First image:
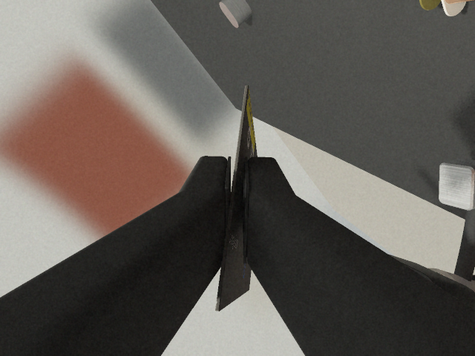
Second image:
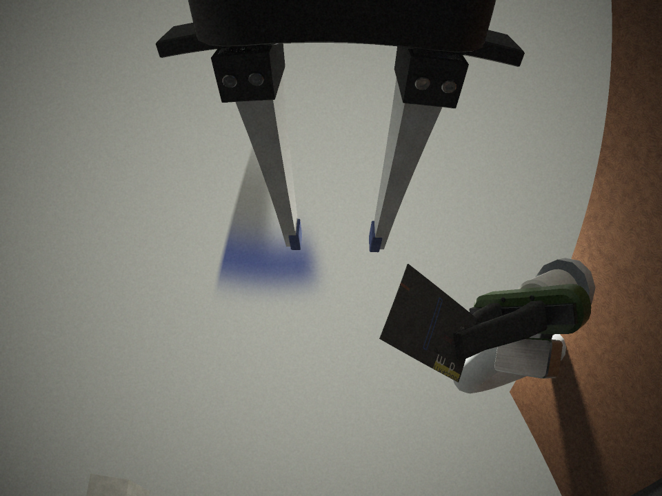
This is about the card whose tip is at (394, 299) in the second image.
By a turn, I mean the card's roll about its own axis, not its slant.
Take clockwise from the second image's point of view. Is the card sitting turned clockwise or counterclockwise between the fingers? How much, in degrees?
counterclockwise, 6°
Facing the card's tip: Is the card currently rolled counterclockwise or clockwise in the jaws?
counterclockwise
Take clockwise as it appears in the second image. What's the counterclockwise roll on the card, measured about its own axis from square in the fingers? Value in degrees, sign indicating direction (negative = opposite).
6
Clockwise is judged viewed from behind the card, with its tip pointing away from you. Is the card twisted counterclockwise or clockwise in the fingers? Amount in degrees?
clockwise, 6°
